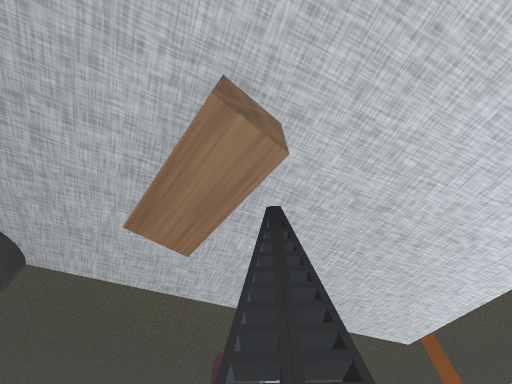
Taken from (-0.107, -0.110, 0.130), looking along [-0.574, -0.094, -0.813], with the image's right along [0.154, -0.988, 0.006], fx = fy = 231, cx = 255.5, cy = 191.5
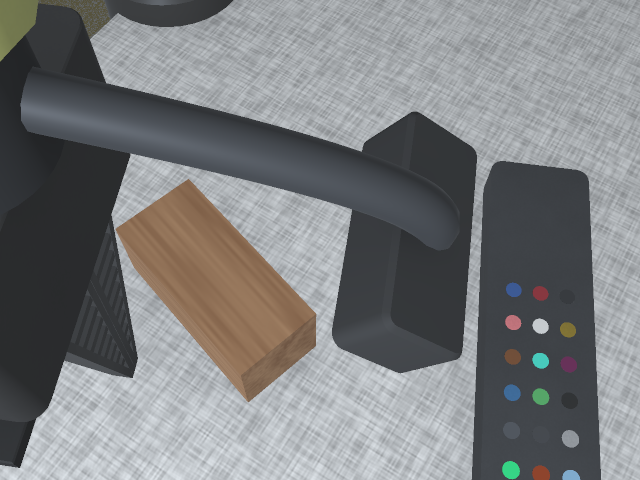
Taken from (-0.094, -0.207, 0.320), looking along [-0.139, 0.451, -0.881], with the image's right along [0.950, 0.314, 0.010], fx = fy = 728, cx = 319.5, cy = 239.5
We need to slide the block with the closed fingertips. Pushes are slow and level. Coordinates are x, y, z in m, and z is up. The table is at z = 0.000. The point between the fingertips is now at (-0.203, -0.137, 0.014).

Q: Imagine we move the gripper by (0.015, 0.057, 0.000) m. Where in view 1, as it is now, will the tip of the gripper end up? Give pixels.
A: (185, 181)

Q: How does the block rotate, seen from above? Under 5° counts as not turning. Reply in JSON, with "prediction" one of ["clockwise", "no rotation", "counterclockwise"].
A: {"prediction": "clockwise"}

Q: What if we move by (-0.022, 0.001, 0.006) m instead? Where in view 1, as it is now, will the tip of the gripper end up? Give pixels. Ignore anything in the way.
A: (267, 241)

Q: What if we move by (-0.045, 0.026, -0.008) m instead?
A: (228, 244)

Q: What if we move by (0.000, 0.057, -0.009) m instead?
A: (189, 192)
